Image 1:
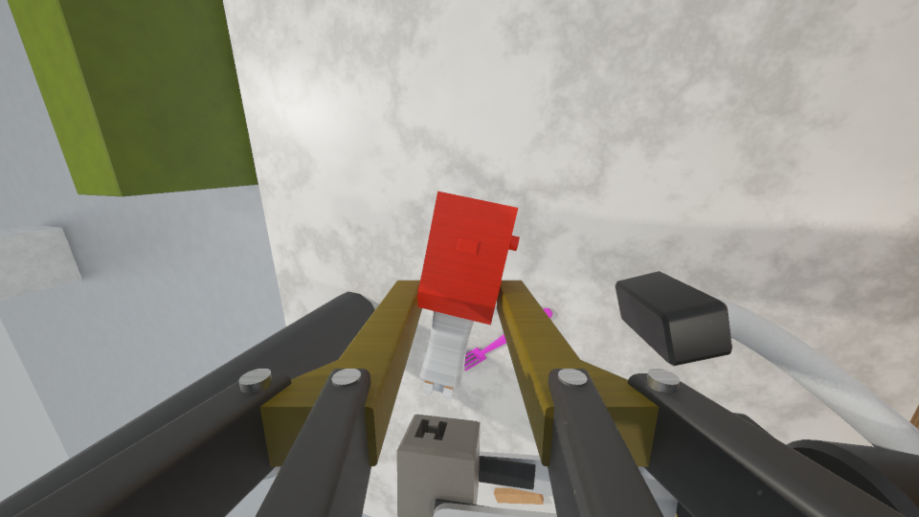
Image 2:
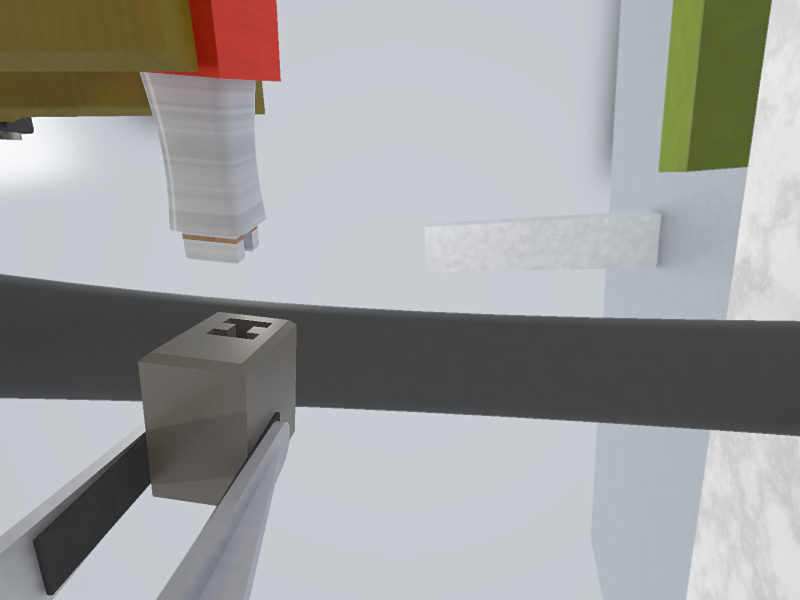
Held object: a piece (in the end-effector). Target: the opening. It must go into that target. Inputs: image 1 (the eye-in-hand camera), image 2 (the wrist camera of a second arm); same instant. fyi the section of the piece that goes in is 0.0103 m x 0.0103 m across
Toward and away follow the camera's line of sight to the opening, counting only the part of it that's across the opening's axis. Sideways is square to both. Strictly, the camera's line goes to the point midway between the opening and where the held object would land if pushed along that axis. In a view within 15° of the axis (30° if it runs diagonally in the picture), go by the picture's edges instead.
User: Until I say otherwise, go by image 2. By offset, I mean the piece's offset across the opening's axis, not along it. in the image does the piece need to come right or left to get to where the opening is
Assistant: right
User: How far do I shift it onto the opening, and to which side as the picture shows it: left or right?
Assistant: 3 mm to the right
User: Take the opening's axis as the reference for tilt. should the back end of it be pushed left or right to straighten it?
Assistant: right
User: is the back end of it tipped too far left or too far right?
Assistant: left
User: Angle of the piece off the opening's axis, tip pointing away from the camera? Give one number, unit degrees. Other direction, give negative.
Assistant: 10
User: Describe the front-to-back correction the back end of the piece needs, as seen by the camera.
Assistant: Leaning away from the camera
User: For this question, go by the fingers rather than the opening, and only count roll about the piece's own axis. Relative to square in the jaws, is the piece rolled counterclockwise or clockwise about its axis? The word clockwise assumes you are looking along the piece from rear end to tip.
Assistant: clockwise
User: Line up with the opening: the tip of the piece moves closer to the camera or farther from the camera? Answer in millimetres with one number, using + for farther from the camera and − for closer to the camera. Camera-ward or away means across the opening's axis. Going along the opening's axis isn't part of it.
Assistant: 2
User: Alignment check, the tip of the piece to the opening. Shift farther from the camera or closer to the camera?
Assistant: farther
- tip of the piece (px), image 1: (439, 389)
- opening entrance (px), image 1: (431, 429)
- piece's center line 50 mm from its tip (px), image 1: (467, 257)
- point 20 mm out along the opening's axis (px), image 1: (431, 379)
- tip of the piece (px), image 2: (224, 252)
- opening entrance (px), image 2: (240, 328)
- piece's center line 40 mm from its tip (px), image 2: (193, 16)
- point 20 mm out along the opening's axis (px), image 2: (238, 238)
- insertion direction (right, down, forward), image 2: [-0.09, 0.95, 0.29]
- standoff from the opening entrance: 17 mm
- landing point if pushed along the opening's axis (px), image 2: (227, 332)
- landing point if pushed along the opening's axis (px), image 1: (438, 432)
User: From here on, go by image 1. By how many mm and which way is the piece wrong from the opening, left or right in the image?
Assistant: 3 mm right
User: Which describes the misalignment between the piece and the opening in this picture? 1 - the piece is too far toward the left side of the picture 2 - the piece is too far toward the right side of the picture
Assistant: 2
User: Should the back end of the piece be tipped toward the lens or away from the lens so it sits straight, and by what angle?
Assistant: Away from the lens, 2°
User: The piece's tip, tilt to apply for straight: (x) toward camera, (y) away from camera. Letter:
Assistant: x
